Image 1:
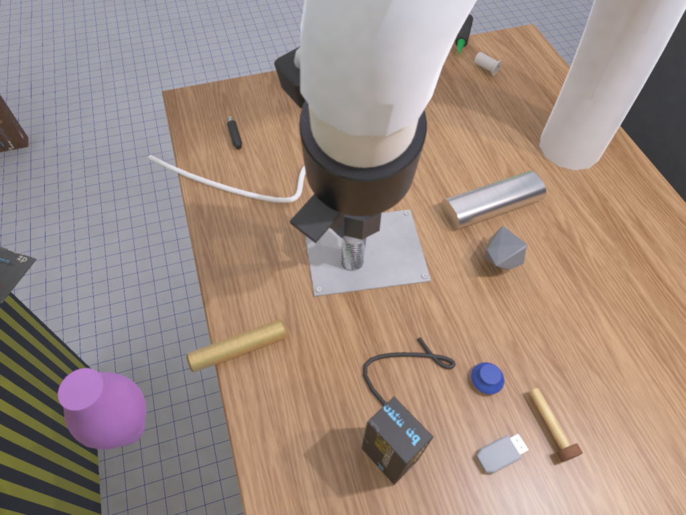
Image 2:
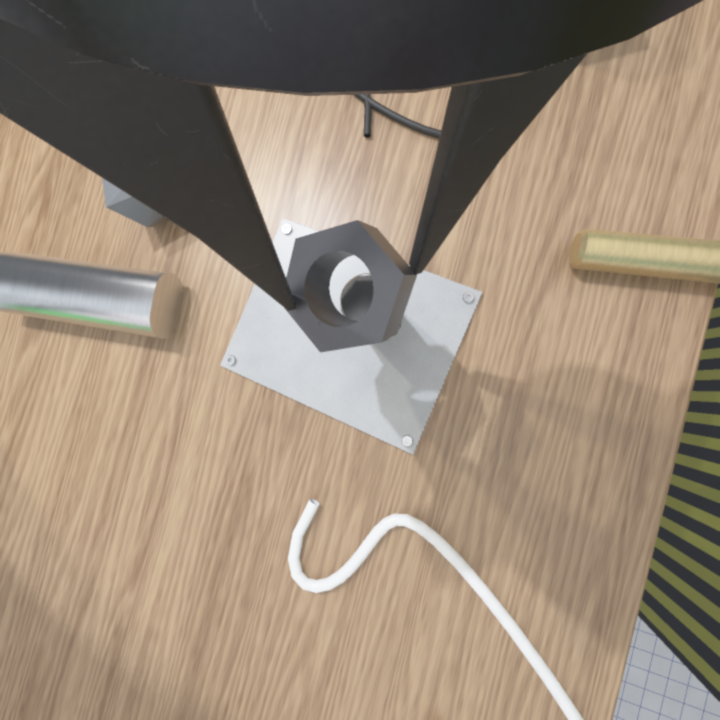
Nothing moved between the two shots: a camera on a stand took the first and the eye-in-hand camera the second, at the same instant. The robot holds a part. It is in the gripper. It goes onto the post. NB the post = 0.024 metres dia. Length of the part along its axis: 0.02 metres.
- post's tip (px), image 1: [354, 234]
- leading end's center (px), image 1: [356, 225]
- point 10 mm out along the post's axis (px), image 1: [354, 227]
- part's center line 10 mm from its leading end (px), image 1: [357, 216]
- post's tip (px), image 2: [367, 300]
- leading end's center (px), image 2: [359, 288]
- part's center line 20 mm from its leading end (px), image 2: [338, 289]
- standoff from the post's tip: 14 mm
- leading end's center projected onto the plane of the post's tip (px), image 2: [364, 296]
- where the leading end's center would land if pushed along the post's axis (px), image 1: [355, 234]
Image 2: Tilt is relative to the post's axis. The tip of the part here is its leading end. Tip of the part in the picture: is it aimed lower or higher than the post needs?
higher
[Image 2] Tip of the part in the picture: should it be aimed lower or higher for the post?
lower
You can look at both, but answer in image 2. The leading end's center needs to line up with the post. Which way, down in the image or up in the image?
down
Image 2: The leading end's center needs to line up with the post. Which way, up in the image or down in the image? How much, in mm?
down, 1 mm
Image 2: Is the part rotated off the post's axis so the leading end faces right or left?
right
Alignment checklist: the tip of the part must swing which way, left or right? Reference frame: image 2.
left
